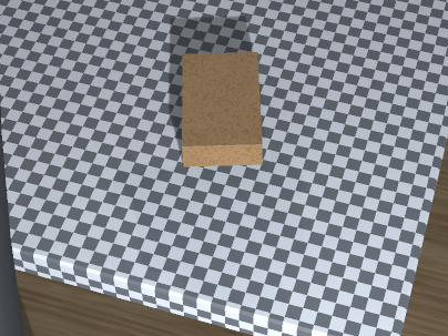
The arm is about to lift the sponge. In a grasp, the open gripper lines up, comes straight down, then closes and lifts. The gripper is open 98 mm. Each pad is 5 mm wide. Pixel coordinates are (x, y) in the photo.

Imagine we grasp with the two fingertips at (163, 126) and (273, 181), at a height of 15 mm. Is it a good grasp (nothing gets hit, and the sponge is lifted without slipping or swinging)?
No.
